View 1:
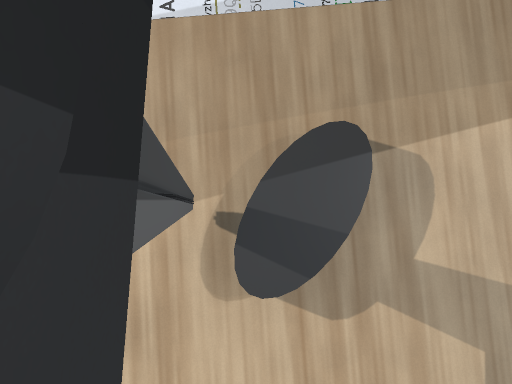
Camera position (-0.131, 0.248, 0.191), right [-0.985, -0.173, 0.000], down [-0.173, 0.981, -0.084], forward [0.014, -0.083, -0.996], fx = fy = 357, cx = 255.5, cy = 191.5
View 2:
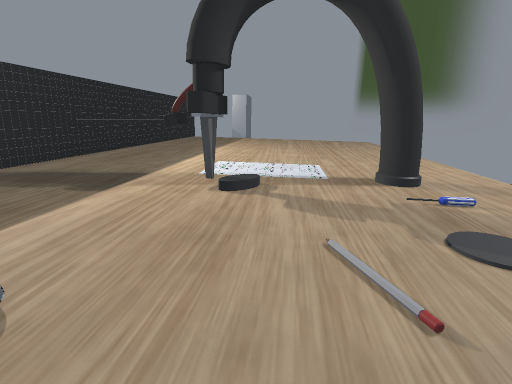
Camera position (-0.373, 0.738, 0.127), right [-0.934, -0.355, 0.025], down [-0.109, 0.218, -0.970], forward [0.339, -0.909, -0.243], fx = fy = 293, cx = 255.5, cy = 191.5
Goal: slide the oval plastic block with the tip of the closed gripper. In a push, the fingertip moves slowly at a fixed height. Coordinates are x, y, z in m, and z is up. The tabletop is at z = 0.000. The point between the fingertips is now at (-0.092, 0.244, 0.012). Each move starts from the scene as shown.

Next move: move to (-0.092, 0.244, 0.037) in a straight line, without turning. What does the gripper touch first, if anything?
Nothing

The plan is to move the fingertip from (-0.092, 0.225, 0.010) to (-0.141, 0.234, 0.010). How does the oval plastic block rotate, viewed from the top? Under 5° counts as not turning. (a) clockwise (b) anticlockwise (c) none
c

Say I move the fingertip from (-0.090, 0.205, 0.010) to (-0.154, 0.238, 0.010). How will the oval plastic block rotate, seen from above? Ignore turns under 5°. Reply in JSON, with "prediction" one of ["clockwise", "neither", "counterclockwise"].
{"prediction": "neither"}

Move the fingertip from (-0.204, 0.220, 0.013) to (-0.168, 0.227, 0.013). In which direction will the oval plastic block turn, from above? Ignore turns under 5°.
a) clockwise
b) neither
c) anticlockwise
c

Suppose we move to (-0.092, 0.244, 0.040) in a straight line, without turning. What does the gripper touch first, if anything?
Nothing

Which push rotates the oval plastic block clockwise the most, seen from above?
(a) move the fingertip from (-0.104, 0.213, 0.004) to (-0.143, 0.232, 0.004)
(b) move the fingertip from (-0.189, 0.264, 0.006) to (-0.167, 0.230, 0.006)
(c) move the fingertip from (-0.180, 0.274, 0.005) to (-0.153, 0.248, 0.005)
(c)

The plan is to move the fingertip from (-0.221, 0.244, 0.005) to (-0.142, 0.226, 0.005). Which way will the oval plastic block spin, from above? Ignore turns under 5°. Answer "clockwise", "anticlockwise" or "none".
anticlockwise

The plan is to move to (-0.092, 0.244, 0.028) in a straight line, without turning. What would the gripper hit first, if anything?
Nothing

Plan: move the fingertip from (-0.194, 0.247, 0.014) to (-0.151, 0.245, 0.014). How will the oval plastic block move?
It slides, and turns clockwise by about 20° (seen from above).

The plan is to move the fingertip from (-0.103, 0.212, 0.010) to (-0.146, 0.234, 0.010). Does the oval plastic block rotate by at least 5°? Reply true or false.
false

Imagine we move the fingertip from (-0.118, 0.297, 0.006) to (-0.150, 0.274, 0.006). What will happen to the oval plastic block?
It slides, and turns counterclockwise by about 15° (seen from above).

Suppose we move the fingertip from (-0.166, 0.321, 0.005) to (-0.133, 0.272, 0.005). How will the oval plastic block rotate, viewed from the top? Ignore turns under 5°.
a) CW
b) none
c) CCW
a

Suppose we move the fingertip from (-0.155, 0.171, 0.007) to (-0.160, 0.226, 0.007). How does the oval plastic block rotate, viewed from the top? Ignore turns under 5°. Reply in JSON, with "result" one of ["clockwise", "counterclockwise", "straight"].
{"result": "clockwise"}
